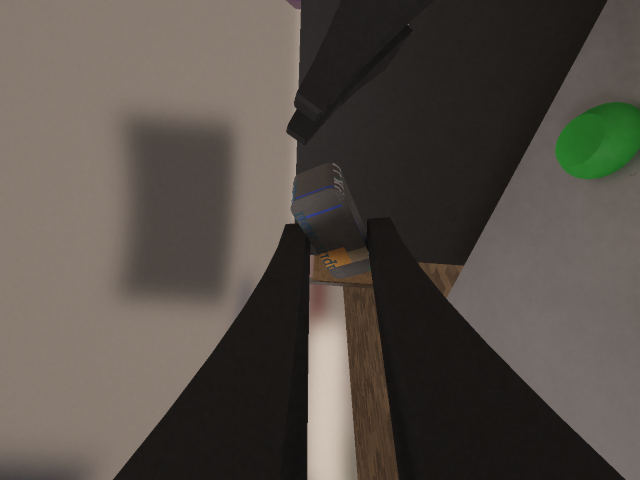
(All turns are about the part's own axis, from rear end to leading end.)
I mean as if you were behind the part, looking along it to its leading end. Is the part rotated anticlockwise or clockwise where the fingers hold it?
Anticlockwise

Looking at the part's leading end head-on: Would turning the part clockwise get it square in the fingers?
No

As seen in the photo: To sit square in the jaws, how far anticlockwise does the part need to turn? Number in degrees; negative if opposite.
-18

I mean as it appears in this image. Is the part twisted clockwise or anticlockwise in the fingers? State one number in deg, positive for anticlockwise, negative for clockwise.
+18
